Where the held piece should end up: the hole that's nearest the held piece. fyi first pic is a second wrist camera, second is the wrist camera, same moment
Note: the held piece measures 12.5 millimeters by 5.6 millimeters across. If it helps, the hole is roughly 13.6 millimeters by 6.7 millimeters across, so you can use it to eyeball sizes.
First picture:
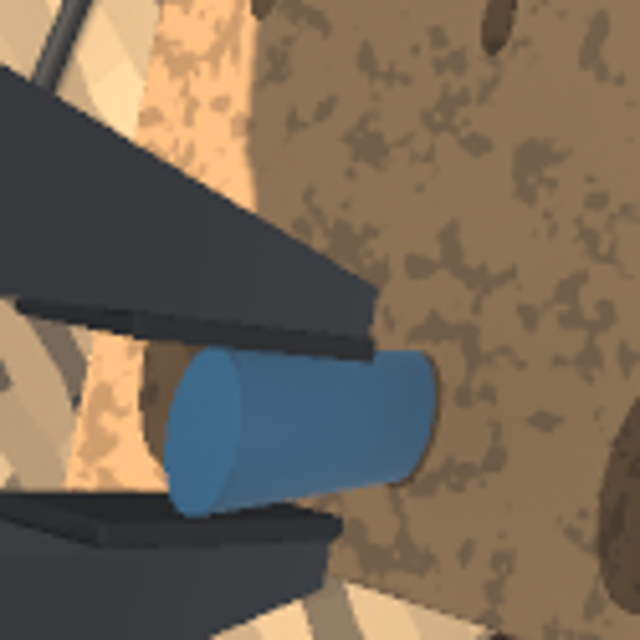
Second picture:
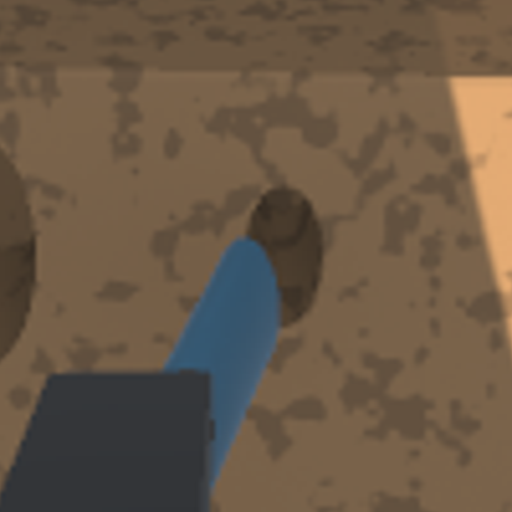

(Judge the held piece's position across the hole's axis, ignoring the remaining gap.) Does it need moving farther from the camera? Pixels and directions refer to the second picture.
No.

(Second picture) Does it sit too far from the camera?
Yes.

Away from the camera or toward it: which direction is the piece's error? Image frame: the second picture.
Away from the camera.

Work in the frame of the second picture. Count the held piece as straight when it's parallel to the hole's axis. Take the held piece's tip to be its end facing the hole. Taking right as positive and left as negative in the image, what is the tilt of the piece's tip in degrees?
12.7°

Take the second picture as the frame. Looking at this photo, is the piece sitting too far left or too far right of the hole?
It's sitting too far left.

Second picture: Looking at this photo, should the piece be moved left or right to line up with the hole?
It should be moved right.

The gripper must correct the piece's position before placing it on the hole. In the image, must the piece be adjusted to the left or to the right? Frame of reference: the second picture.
To the right
